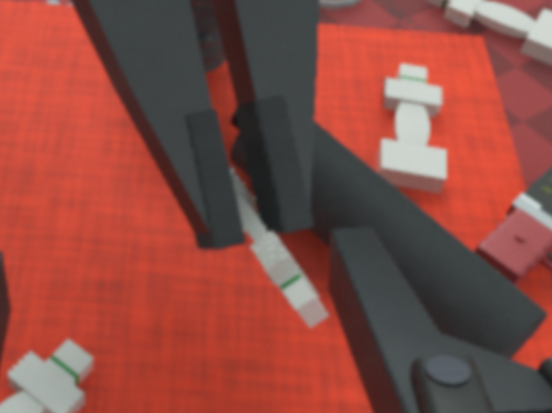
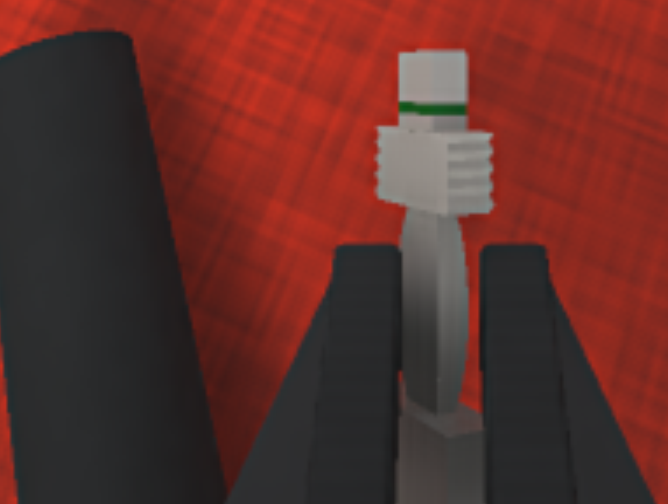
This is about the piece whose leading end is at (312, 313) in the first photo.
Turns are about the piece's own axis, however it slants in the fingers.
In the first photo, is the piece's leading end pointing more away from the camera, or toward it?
toward
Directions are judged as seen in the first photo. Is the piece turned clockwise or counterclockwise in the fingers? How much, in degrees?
counterclockwise, 30 degrees
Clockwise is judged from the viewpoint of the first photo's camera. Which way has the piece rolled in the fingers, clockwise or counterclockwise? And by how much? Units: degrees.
counterclockwise, 30 degrees
